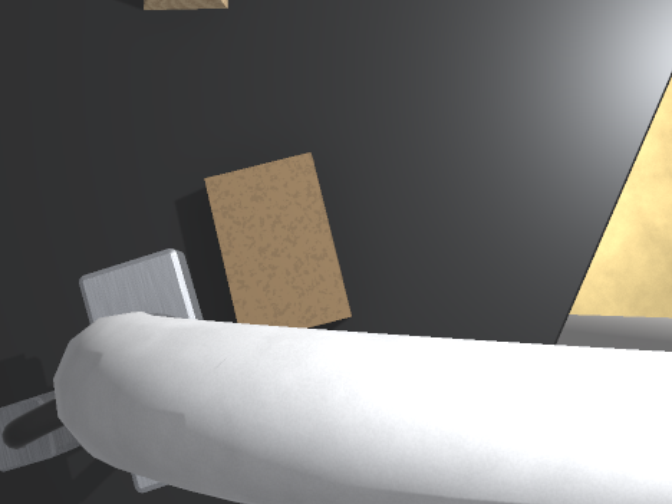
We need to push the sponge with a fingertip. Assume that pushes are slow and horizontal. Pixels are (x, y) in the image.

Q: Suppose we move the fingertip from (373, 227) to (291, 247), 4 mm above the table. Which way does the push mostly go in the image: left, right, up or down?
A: left

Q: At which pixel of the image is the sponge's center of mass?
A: (279, 248)

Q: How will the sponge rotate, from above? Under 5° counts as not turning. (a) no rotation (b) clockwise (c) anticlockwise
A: a
